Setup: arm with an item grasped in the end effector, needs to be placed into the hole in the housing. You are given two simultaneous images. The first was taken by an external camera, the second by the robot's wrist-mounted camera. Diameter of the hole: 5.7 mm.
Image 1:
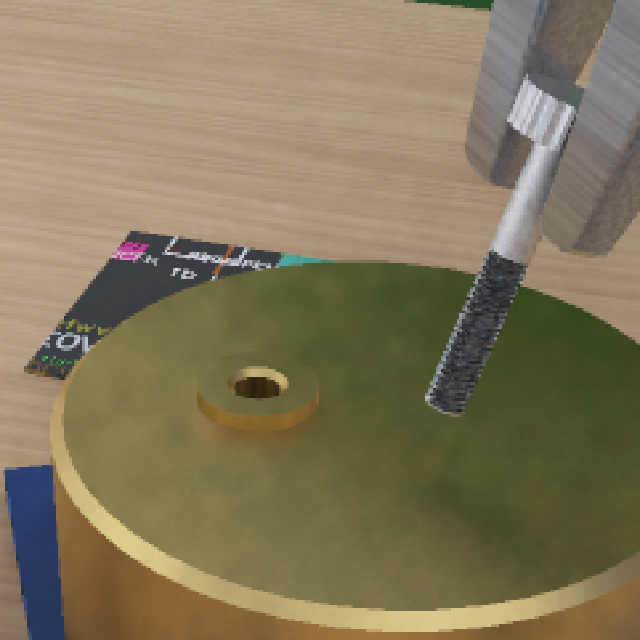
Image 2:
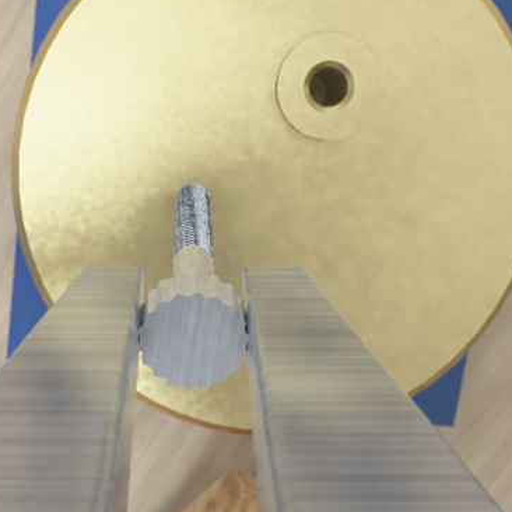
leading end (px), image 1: x=443, y=405
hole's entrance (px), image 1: x=257, y=382
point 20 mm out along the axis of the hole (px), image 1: x=259, y=234
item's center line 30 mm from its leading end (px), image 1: x=549, y=164
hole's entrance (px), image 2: x=329, y=87
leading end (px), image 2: x=193, y=199
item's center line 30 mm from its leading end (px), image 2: x=193, y=306
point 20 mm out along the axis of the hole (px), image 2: x=352, y=79
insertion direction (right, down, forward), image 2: [0.00, -0.21, 0.98]
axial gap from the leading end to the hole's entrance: 5.6 mm
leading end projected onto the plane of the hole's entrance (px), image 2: x=193, y=196
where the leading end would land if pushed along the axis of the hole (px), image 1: x=440, y=446
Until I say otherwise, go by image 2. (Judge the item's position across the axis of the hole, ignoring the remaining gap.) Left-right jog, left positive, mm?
-19.6 mm
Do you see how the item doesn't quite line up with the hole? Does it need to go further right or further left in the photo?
It needs to go further right.
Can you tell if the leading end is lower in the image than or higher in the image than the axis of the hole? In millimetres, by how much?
lower, 15.6 mm
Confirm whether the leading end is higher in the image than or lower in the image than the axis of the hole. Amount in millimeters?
lower, 15.6 mm
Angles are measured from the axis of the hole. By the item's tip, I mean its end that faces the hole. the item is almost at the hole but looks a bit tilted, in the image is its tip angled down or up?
its tip is angled up.
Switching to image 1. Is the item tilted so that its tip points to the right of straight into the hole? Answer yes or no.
no
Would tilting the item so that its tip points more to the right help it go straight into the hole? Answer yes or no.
yes
